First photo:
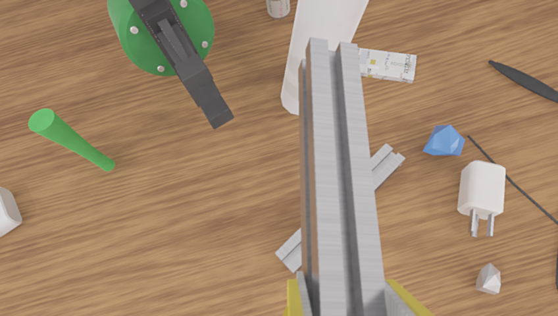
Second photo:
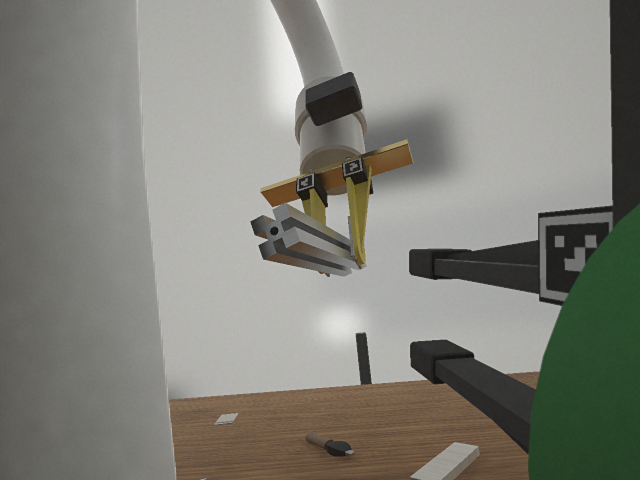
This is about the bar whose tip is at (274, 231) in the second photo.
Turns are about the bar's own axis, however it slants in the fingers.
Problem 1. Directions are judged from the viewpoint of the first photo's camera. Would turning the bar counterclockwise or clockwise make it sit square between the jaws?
Counterclockwise
